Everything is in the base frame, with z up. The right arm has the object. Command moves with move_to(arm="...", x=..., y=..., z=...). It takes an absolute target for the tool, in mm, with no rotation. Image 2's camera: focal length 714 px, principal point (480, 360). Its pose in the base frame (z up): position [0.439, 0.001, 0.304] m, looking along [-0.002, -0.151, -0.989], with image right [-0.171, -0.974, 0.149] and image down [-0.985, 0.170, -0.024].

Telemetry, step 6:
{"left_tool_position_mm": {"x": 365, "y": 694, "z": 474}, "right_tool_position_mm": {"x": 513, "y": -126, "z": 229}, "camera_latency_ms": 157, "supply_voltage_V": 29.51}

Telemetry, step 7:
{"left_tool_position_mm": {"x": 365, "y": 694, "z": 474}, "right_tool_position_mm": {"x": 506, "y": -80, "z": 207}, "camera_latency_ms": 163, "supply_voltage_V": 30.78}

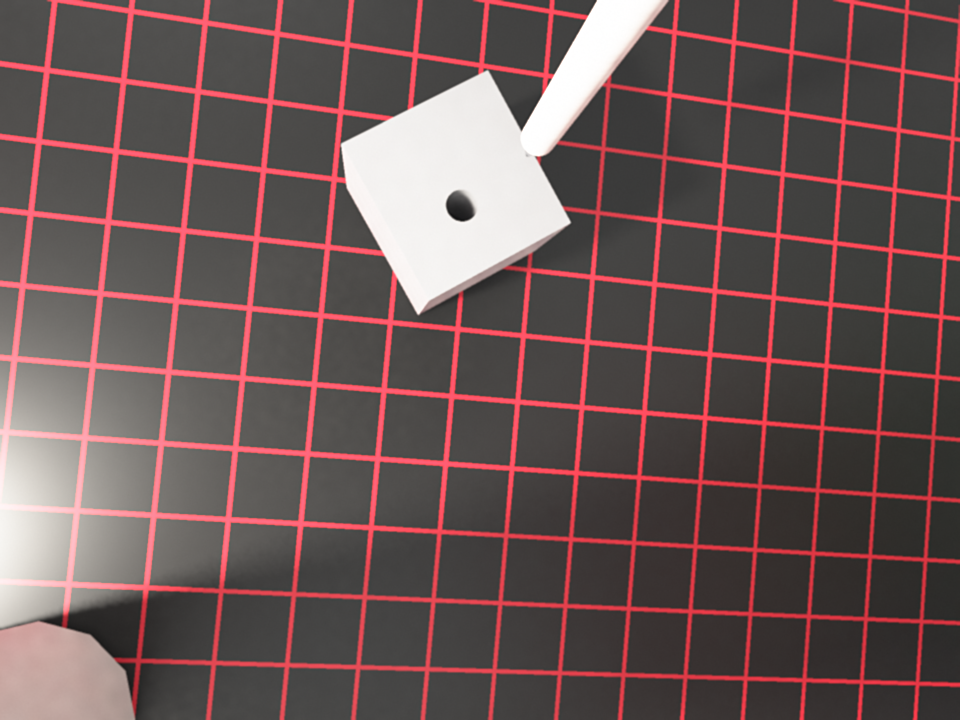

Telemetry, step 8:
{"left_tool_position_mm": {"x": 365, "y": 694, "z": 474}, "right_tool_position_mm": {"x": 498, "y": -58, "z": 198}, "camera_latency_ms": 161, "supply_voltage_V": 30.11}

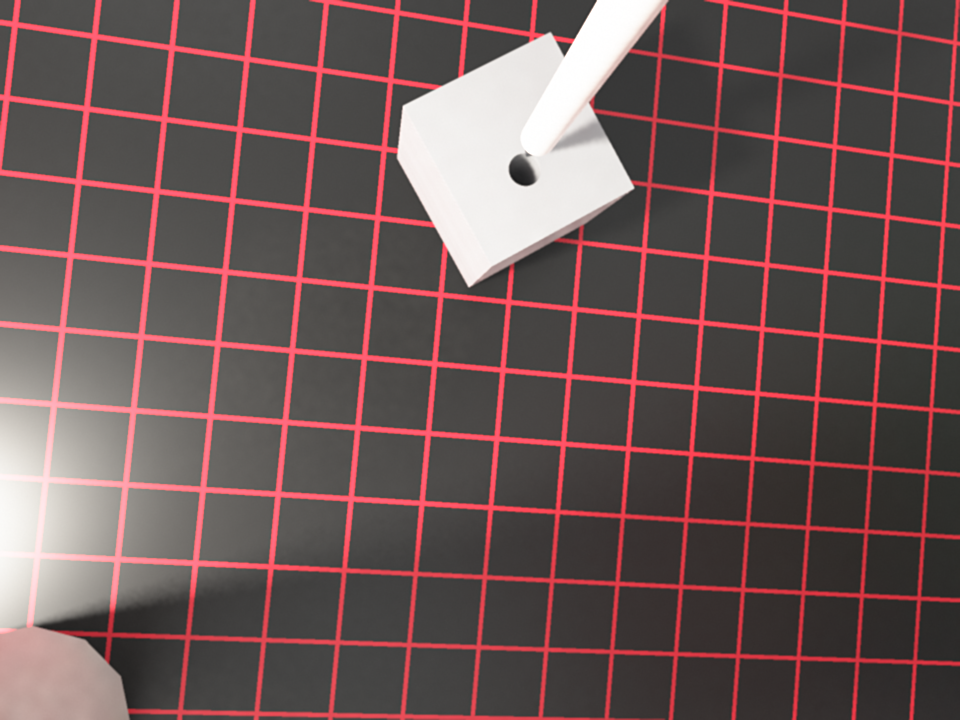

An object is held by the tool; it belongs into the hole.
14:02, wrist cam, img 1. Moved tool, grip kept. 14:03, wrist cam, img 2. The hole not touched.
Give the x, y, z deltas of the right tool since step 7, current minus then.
{"x": -8, "y": 22, "z": -9}
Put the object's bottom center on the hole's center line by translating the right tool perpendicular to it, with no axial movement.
move_to(arm="right", x=494, y=-57, z=198)
